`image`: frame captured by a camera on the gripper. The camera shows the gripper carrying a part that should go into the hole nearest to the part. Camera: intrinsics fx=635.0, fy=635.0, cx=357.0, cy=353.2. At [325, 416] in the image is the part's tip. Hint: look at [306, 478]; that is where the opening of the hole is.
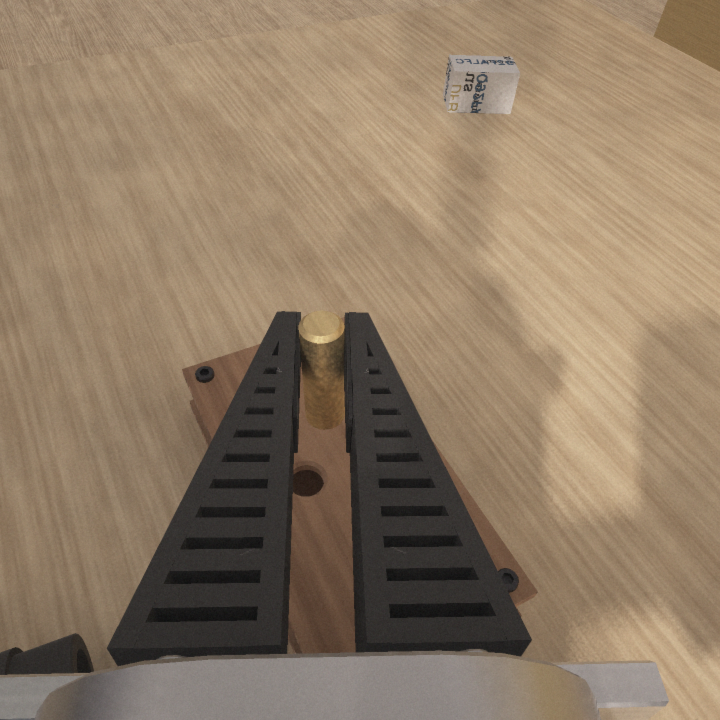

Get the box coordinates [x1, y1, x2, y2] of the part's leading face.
[310, 404, 340, 428]
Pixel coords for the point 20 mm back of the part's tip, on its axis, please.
[322, 361]
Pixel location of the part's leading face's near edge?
[325, 428]
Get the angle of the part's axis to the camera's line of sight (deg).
37 degrees
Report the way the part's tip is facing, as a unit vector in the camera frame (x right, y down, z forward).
[-0.01, 0.67, 0.74]
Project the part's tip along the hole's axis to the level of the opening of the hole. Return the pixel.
[323, 474]
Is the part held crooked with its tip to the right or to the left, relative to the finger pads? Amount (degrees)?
Right, 2 degrees
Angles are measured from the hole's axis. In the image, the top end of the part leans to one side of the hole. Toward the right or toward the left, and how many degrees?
Toward the left, 2°
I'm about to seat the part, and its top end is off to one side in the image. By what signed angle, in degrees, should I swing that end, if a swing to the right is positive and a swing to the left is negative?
2°
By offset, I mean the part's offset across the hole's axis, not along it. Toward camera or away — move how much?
1.3 mm toward the camera.
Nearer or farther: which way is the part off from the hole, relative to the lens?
Farther
